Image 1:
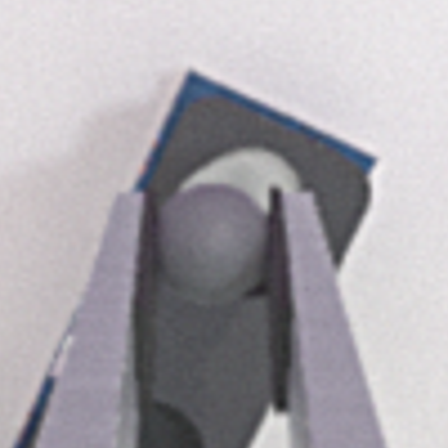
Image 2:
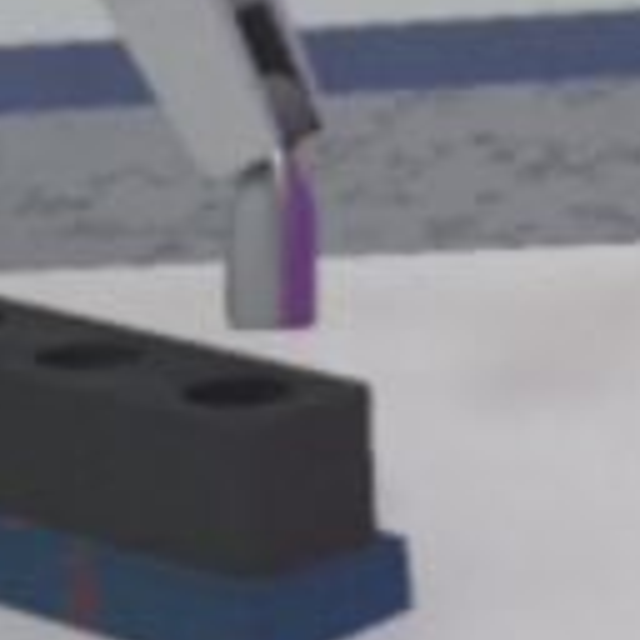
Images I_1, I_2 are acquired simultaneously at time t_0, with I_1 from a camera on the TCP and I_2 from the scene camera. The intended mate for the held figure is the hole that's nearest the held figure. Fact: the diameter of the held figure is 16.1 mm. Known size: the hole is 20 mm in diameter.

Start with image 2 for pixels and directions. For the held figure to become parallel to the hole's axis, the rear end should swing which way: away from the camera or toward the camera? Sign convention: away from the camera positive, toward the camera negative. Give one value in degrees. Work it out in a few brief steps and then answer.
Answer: If it were straight, the held figure would be seen about 76° from end-on
It's seen about 84° from end-on
Its rear end leans 84 - 76 = 8° away from the camera, so its leading end points toward the camera
So: -8
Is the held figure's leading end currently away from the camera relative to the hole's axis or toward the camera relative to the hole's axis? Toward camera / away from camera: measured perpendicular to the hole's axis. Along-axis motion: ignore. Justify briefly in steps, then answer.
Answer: Leading end at [272, 326], hole at [238, 391]
Gap along the axis ≈ 12.3 mm
Pushed straight in, it lands at [275, 393]
Its miss has a component of 3.5 px toward the camera
Scale that way ≈ 1.5 px/mm
Offset = 3.5 / 1.5 = 2.3 mm
So: toward
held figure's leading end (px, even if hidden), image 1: [250, 202]
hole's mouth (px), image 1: [251, 237]
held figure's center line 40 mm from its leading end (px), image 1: [209, 246]
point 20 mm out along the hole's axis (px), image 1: [255, 255]
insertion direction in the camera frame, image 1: [0.03, -0.05, 1.00]
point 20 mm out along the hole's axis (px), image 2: [233, 283]
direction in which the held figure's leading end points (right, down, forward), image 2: [-0.01, 1.00, 0.07]
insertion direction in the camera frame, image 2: [0.00, 0.98, 0.22]
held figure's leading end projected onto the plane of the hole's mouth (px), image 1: [248, 194]
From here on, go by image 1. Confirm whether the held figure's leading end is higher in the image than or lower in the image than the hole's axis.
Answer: higher
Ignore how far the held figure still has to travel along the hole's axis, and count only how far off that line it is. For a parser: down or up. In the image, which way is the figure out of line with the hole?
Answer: up
